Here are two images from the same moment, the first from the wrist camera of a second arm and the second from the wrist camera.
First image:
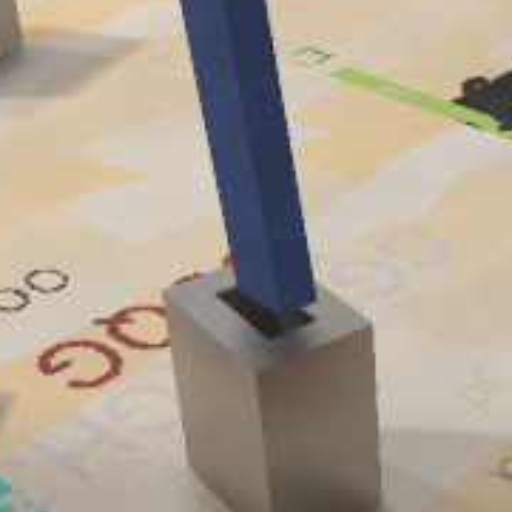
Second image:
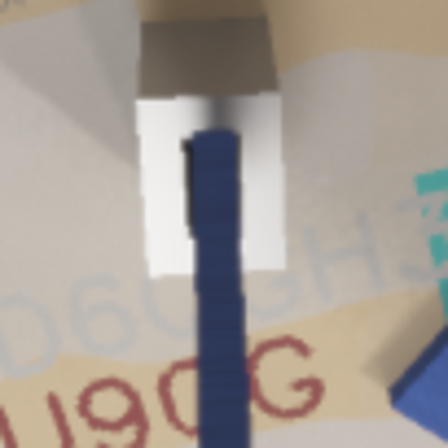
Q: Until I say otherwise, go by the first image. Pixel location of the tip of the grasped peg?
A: [276, 295]
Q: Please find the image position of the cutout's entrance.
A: [264, 306]
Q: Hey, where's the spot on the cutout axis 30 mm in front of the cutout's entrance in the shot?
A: [244, 111]
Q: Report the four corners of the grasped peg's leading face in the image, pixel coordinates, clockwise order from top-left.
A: [237, 289], [272, 277], [317, 301], [281, 315]
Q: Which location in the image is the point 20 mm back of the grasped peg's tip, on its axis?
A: [251, 157]
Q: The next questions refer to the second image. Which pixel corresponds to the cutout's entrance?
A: [213, 187]
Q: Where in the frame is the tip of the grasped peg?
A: [214, 170]
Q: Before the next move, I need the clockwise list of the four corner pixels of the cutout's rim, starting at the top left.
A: [182, 138], [238, 135], [242, 234], [188, 237]
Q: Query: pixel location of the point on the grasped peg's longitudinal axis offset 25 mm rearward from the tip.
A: [217, 283]
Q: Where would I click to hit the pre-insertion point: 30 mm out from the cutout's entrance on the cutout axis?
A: [217, 287]
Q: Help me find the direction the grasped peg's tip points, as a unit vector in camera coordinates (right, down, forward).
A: [0.00, -0.61, 0.79]
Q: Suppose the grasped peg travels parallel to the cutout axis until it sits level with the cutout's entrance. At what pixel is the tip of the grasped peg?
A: [213, 158]
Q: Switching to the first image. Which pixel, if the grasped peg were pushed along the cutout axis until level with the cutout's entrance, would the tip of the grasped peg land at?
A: [279, 319]
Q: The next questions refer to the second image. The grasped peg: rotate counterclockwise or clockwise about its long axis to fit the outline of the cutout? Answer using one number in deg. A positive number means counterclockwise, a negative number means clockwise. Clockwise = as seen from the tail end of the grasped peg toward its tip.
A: 2
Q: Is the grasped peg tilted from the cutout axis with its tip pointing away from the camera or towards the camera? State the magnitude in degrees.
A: 10° towards
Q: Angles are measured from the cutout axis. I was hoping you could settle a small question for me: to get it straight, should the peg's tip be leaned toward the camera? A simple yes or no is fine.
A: No
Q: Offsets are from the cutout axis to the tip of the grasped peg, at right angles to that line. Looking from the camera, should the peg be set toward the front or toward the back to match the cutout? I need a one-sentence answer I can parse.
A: It should be set toward the back.
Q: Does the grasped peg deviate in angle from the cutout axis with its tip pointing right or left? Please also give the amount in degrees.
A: 1° right
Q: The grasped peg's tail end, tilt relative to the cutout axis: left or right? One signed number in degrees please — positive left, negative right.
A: 1
